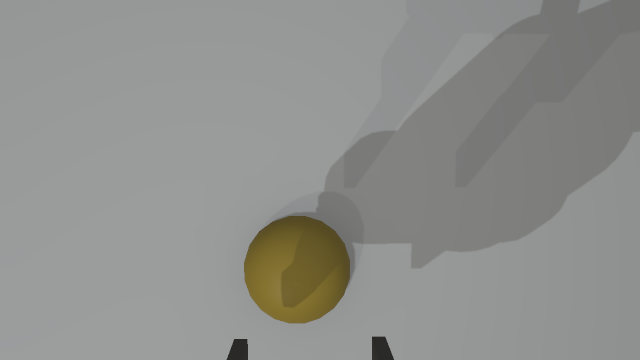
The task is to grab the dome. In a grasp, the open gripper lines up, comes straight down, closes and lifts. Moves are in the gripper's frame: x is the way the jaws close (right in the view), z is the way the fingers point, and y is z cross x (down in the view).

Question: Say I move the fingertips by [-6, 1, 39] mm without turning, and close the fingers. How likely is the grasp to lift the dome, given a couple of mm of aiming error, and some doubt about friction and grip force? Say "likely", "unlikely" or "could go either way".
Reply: unlikely
